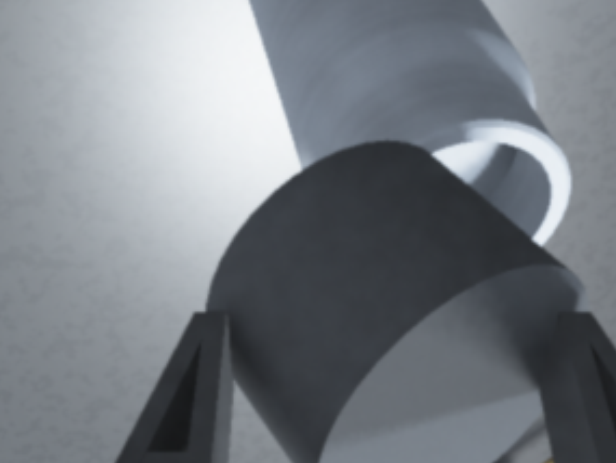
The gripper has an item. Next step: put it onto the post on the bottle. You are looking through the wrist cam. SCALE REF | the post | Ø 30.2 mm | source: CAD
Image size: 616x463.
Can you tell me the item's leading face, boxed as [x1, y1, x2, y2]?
[204, 139, 451, 377]

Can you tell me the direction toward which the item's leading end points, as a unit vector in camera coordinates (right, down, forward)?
[-0.53, -0.54, 0.65]

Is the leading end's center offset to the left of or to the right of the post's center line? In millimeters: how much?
left, 16.4 mm

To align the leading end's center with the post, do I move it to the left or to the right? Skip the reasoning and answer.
right

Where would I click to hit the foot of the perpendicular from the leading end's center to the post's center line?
(476, 250)

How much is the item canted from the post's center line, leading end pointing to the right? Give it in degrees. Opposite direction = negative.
-19

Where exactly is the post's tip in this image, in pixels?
(460, 218)

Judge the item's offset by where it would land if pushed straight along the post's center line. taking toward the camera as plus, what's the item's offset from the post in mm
+7.0 mm

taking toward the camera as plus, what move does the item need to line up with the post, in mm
-7.0 mm

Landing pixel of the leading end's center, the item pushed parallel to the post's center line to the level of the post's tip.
(324, 231)

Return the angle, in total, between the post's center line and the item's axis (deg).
20°
